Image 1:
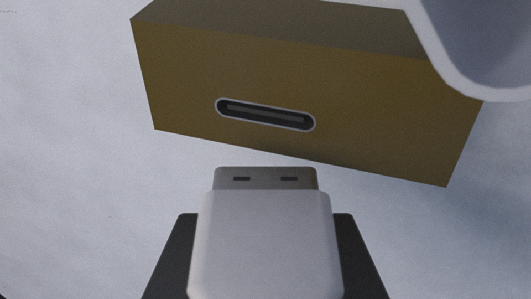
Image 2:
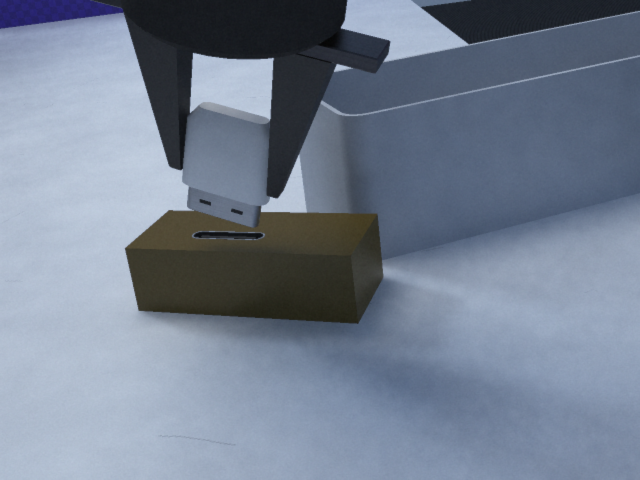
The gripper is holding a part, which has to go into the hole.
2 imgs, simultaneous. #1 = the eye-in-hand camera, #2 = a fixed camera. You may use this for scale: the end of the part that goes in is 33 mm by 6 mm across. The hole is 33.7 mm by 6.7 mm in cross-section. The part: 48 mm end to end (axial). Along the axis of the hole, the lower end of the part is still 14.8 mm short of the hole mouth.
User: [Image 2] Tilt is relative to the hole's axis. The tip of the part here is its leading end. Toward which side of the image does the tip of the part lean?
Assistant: Left
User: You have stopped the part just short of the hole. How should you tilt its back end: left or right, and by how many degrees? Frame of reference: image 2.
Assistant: Left, 14°
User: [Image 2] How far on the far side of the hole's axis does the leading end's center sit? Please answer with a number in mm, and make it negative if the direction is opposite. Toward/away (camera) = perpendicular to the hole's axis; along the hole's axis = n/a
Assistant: -12
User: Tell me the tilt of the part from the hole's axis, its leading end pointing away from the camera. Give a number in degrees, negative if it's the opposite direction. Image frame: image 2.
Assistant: 9
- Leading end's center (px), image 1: [265, 172]
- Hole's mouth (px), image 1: [264, 114]
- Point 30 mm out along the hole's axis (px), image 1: [233, 176]
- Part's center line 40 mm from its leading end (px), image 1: [265, 288]
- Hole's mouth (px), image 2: [227, 235]
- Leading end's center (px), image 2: [222, 215]
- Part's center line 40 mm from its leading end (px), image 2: [232, 129]
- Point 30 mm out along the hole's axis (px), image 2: [217, 172]
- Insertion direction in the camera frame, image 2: [0.11, 0.91, 0.40]
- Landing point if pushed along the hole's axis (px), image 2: [227, 246]
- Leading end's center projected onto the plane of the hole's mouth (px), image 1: [277, 143]
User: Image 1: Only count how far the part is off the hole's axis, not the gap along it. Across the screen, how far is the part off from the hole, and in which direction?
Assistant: 8 mm to the right
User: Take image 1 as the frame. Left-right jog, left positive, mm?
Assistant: 8 mm
